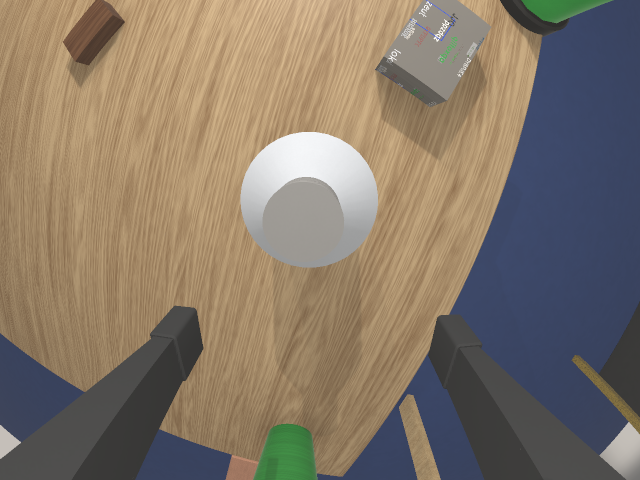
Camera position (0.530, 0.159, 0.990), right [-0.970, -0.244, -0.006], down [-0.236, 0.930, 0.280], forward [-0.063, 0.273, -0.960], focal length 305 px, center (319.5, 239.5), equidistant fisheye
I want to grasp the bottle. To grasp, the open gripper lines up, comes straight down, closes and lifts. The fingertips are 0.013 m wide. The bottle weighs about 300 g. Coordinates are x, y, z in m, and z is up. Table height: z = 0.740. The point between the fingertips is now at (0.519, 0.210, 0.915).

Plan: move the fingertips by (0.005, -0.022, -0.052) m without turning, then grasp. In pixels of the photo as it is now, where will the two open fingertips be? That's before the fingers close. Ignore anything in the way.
(237, 220) and (401, 225)

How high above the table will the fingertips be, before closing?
0.124 m

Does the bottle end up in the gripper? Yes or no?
Yes

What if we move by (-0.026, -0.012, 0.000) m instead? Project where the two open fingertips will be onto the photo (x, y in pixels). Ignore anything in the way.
(288, 318) and (508, 315)

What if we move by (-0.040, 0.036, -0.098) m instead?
(310, 306) and (417, 307)
